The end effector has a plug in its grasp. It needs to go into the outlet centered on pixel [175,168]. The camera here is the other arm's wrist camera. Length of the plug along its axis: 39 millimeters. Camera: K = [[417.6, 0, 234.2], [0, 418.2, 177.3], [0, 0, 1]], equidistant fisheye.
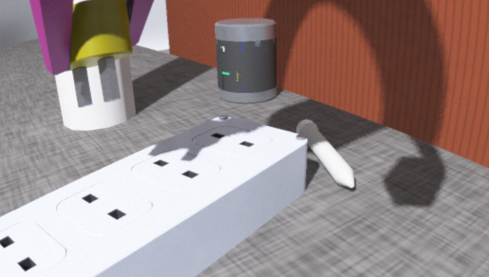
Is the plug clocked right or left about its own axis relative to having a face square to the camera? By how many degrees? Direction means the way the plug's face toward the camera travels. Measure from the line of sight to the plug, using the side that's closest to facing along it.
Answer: right, 31 degrees

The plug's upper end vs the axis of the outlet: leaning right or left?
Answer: left

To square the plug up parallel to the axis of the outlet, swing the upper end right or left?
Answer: right

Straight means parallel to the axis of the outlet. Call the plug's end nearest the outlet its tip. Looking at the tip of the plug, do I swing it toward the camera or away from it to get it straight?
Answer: Away

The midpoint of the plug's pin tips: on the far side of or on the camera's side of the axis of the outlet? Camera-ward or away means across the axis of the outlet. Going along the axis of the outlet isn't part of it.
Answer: camera's side

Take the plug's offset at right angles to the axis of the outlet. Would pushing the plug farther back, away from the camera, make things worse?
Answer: No
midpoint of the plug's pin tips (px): (98,104)
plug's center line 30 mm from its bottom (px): (87,32)
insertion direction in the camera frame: [0.04, 0.88, 0.47]
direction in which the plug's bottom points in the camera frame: [0.15, 0.96, 0.22]
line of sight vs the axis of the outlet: 64 degrees
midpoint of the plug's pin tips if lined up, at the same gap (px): (166,79)
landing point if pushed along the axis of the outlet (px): (115,202)
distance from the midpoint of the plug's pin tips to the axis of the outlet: 40.0 mm
